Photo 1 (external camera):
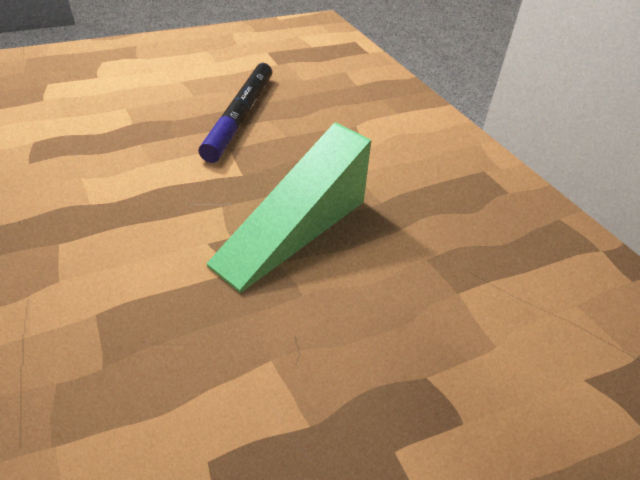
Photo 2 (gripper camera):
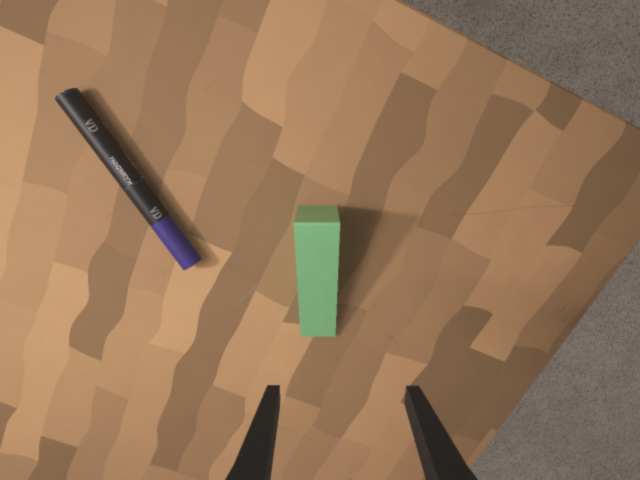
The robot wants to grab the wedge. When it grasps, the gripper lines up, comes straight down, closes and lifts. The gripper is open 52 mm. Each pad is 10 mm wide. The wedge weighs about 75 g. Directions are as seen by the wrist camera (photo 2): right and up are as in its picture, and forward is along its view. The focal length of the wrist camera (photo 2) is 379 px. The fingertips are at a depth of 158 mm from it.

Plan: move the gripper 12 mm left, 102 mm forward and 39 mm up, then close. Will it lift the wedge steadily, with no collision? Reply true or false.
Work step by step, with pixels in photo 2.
Open fingertips: (278, 275) and (354, 276)
Their height above the table: 37 mm
Way in: clear.
Between the pads: nothing. They close 3 mm short of it.
Answer: false
